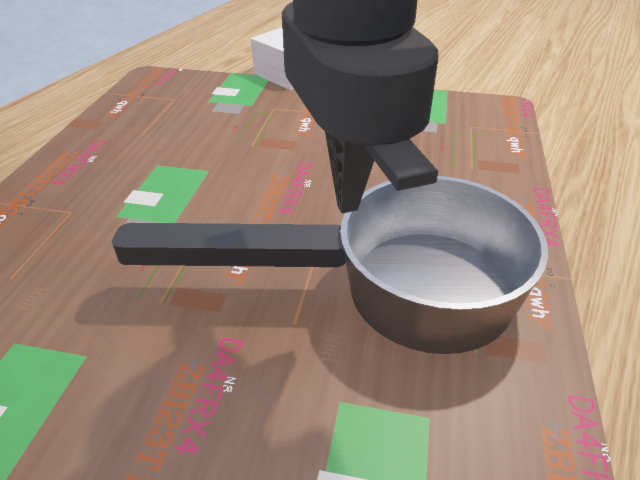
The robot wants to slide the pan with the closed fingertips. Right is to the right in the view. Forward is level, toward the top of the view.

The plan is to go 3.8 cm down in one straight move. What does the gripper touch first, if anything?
The pan
